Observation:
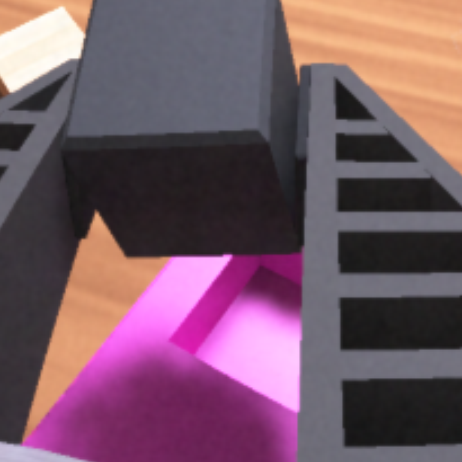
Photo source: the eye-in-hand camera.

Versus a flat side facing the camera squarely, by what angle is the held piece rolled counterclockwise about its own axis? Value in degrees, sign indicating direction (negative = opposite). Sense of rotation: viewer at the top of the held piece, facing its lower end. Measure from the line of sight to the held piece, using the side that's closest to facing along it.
-22

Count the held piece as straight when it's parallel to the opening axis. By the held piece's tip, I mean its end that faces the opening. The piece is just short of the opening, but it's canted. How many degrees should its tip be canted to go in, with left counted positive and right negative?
+7°

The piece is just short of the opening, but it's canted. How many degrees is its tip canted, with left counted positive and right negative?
-7°

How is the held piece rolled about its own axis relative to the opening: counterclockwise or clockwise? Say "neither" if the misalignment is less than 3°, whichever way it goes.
Counterclockwise

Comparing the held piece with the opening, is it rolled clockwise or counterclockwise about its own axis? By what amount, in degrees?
Counterclockwise, 29°

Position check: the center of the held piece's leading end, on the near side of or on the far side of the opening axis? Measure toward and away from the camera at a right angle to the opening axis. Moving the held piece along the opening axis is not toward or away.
Far side

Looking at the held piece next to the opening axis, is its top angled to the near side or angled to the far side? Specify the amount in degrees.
Near side, 4°

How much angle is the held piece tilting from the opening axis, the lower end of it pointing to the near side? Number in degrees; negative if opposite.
-4

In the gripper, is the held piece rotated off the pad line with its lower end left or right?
Right

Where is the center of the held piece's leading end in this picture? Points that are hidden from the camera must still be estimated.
(219, 184)

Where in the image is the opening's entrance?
(282, 317)

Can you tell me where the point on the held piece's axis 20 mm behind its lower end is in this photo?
(176, 72)

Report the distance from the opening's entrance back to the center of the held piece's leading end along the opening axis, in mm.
24.6 mm

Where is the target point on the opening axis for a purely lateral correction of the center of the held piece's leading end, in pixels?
(274, 212)

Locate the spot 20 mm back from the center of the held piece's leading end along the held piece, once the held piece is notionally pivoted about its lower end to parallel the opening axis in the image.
(202, 59)

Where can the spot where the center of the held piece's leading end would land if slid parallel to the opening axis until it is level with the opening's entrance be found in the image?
(235, 292)
